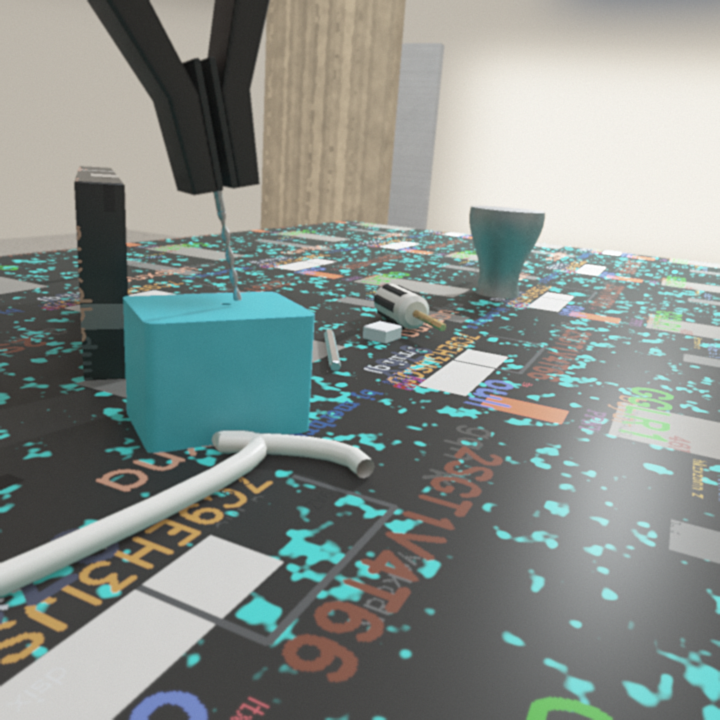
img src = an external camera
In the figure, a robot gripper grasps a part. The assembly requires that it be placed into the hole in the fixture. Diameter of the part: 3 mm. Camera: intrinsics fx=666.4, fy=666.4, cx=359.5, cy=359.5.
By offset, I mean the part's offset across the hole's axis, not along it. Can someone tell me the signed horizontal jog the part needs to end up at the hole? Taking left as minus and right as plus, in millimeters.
-4.2 mm
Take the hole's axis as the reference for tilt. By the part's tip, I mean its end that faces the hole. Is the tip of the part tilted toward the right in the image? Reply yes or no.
yes
